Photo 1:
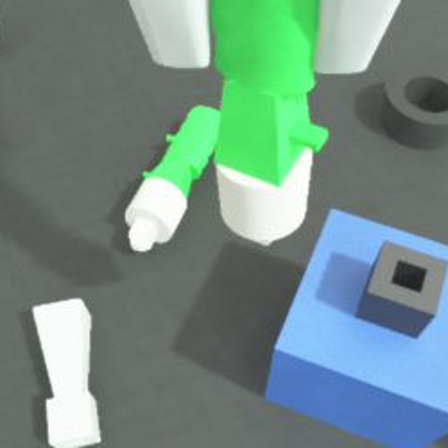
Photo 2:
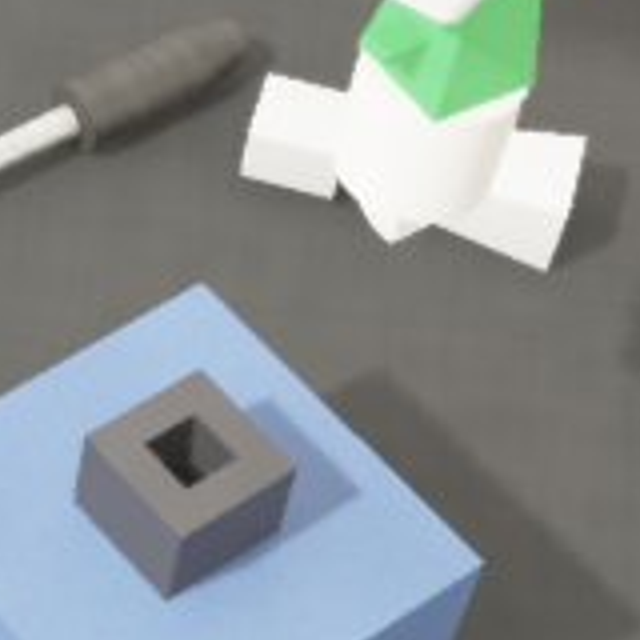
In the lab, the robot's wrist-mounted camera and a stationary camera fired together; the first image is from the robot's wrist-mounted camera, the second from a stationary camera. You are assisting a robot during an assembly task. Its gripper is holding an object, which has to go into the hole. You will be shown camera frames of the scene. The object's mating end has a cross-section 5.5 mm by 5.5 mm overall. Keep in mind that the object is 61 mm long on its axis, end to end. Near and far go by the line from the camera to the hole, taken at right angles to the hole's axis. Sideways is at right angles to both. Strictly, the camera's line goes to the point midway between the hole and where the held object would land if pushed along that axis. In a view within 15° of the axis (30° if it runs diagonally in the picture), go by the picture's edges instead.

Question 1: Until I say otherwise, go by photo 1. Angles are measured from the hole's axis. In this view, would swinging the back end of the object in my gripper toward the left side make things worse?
Yes

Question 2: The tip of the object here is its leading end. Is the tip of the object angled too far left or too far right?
Too far right

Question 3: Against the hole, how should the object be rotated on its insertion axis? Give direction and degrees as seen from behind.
Anticlockwise 6°

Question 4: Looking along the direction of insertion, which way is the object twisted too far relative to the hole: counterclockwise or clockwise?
clockwise
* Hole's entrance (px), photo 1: [409, 276]
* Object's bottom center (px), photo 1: [262, 237]
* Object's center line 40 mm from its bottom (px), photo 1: [263, 24]
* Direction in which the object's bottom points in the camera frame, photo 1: [0.02, 0.44, 0.90]
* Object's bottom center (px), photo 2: [391, 228]
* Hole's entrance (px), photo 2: [190, 451]
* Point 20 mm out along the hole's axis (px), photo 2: [222, 315]
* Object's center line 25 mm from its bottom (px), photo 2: [456, 33]
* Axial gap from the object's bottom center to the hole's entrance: 5 mm
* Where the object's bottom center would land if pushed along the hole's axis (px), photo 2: [381, 264]
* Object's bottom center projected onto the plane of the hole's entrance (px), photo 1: [261, 254]

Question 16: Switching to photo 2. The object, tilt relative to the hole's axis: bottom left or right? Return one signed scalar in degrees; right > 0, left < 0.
-1
